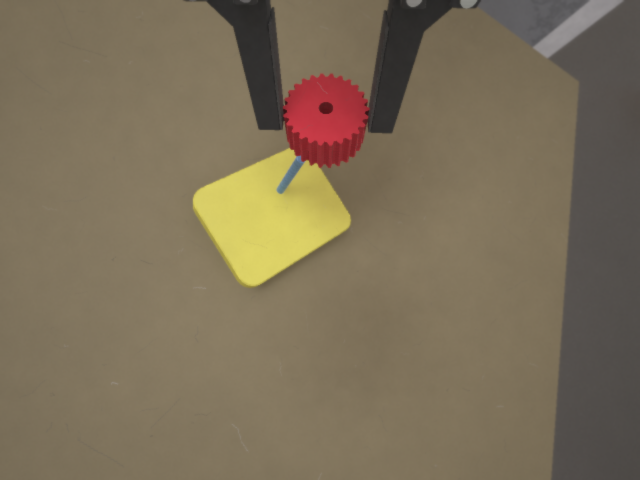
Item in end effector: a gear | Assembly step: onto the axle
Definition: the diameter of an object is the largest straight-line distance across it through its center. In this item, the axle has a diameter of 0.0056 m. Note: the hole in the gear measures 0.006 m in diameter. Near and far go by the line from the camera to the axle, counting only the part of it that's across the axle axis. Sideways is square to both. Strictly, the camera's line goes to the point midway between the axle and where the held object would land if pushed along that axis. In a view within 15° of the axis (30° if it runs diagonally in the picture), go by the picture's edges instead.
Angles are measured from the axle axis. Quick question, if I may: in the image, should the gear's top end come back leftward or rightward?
It should come back 19° rightward.
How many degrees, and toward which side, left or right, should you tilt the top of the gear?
19 degrees, right
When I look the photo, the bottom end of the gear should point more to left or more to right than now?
left
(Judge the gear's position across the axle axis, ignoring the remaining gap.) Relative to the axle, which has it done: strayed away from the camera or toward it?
toward
